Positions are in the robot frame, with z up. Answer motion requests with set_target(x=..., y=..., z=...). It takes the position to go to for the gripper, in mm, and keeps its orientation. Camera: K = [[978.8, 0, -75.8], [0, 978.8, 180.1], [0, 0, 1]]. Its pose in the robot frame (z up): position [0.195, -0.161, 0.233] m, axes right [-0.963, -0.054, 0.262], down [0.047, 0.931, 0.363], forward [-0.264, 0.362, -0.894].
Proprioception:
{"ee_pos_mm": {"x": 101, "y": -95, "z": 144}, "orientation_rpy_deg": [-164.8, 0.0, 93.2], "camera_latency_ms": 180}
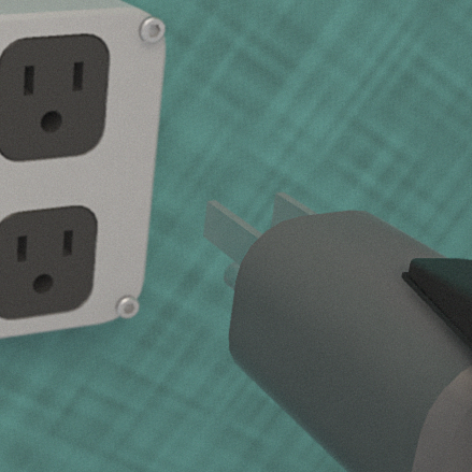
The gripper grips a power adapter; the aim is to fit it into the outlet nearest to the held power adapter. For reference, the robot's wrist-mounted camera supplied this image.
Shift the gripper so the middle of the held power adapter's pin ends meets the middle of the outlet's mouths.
set_target(x=101, y=-95, z=61)
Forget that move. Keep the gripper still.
set_target(x=101, y=-95, z=144)
